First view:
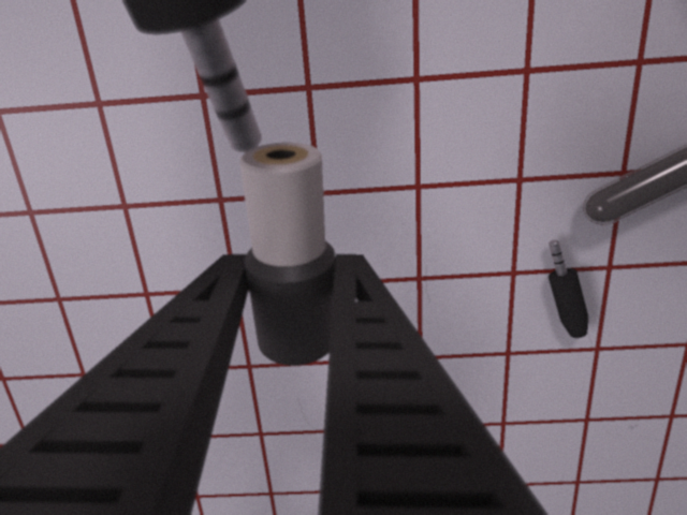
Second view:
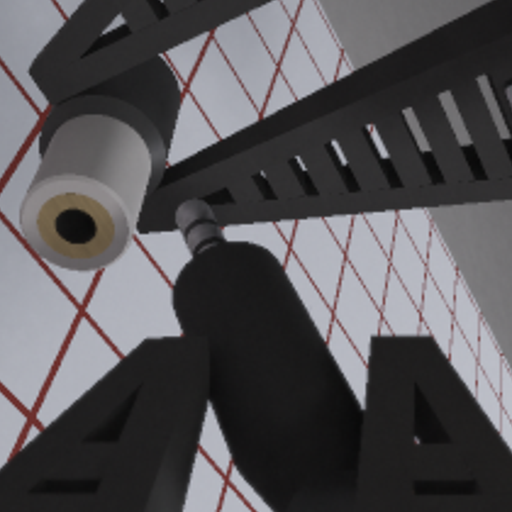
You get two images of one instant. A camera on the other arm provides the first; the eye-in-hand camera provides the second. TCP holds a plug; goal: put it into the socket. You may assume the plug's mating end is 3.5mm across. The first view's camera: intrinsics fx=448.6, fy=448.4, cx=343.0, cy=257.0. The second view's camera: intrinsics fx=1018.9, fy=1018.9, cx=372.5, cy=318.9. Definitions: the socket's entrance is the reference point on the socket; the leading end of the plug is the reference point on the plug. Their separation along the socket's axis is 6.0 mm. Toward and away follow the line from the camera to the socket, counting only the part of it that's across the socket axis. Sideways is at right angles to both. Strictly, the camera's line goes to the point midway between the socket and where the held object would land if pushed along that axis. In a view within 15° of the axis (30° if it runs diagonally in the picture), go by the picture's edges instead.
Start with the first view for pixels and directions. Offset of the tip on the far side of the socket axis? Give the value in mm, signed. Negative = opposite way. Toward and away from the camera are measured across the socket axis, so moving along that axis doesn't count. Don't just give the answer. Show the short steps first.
The first view: tip at [247, 145], socket at [280, 154]
The second view: tip at [192, 212], socket at [76, 226]
Let g be the gap along the axis, d the offset away from the first view's camera, and s the offset to the right in the first view
s ≈ -3.8 mm
In the first view it looks 1.2 mm out along the axis: 0.94 g + 0.33 d + 0.01 s = 1.2
In the second view it looks -5.1 mm out along the axis: 0.54 g + 0.74 d - 0.4 s = -5.1
Solving: g = 6.0 mm, d = -13.3 mm
So: -13.3
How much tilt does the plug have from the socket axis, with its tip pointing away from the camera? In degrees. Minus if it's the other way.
14
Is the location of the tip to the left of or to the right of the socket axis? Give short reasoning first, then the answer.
Tip at [247, 145], socket at [280, 154]
Gap along the axis ≈ 6.0 mm
Pushed straight in, it lands at [254, 196]
Its miss has a component of 30.5 px to the left
Scale that way ≈ 7.92 px/mm
Offset = 30.5 / 7.92 = 3.9 mm
So: Left
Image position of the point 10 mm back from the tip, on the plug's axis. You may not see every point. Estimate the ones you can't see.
[211, 54]
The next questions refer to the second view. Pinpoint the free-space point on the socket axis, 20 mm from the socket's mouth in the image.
[33, 341]
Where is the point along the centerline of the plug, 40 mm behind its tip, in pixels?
[329, 500]
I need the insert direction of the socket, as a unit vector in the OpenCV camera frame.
[-0.05, -0.58, 0.81]
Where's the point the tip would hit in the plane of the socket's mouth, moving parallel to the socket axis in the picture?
[197, 183]
